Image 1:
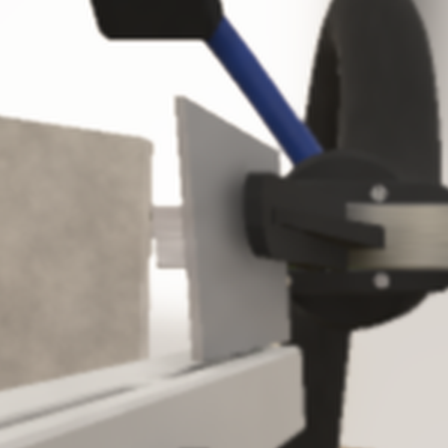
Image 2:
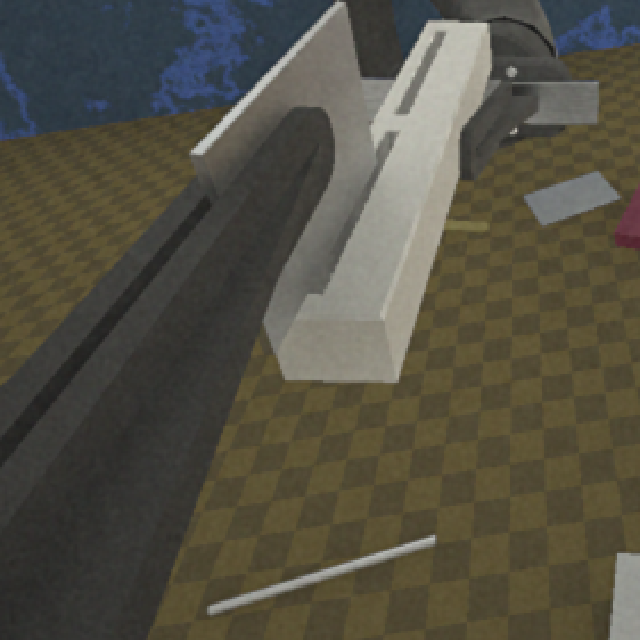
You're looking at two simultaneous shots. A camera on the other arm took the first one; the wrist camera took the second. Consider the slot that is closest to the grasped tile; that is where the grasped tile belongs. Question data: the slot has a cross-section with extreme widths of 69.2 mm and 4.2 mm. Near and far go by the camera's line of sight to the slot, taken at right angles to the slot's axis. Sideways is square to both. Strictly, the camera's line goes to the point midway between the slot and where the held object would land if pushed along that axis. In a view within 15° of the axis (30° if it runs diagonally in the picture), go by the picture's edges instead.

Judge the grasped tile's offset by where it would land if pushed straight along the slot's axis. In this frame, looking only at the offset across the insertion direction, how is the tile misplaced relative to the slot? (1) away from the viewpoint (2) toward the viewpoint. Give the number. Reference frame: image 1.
1
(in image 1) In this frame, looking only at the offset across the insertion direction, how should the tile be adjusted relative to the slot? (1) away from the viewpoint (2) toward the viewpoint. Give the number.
2
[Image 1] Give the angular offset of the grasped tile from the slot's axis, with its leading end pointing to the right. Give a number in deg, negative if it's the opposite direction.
-0.3
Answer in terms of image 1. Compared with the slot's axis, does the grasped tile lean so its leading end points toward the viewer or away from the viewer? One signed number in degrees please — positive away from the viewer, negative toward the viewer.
-0.2
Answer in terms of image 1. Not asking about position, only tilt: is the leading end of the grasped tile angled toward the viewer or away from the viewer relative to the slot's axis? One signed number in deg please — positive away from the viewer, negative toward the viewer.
-0.2
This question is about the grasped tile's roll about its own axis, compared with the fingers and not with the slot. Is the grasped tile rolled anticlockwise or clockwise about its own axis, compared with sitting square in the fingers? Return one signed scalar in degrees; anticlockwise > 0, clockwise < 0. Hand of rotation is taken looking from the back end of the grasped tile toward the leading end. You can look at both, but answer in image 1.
-1.4
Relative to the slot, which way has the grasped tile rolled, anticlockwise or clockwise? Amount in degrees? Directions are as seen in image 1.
1.4° clockwise
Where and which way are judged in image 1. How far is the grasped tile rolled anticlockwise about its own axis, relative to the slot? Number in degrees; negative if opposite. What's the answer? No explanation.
-1.4
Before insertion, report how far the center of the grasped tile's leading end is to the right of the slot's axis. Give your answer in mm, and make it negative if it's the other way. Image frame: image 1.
6.3
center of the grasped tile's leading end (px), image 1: (248, 349)
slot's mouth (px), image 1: (219, 360)
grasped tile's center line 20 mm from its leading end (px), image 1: (243, 259)
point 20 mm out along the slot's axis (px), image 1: (212, 261)
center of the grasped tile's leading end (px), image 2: (330, 242)
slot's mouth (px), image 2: (359, 197)
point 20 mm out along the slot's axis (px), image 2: (345, 132)
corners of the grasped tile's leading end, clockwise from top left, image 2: (368, 164), (376, 164), (276, 353), (265, 353)
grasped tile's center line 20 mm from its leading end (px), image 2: (312, 173)
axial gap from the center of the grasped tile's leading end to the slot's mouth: 0.9 mm
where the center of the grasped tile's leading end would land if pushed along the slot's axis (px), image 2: (331, 245)
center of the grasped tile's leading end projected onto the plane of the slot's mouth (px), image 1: (249, 353)
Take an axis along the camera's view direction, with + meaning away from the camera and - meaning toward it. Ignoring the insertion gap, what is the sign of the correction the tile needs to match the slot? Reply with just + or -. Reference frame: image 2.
+
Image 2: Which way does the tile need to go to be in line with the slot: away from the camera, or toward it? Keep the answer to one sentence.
It needs to go away from the camera.
